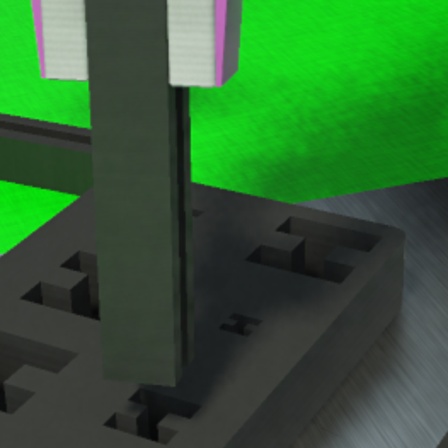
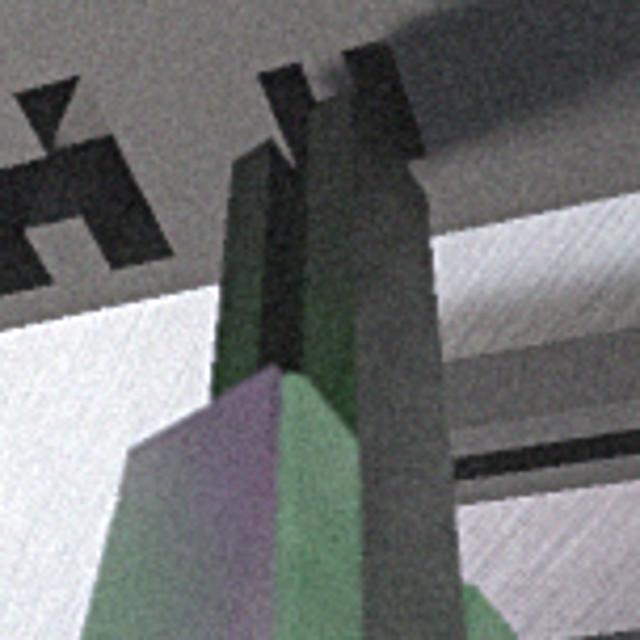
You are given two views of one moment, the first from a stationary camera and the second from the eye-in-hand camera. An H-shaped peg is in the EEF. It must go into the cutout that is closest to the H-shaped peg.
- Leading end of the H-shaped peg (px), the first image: x=149, y=367
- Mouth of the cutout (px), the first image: x=152, y=415
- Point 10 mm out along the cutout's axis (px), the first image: x=150, y=383
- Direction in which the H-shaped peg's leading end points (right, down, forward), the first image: [0.01, 0.91, 0.42]
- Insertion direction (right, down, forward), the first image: [0.03, 0.83, 0.56]
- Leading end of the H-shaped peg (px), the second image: x=330, y=178
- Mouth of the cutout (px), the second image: x=343, y=116
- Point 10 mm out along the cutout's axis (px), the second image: x=335, y=158
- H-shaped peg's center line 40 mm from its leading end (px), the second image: x=330, y=354
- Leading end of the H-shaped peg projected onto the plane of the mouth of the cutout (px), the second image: x=343, y=116
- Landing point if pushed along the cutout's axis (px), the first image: x=152, y=415

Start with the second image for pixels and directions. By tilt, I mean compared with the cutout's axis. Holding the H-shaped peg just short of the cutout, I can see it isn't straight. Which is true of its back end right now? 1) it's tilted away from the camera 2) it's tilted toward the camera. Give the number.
2

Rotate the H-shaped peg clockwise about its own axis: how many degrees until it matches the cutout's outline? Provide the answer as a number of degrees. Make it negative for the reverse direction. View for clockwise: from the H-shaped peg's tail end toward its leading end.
+14

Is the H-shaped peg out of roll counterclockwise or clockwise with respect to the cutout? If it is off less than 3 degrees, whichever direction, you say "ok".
Counterclockwise

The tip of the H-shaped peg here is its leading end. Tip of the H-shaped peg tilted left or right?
Left

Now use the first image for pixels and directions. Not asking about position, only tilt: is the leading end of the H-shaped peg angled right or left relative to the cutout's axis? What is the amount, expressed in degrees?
Left, 1 degree

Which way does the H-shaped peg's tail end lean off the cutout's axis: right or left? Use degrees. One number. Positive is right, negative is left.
+1
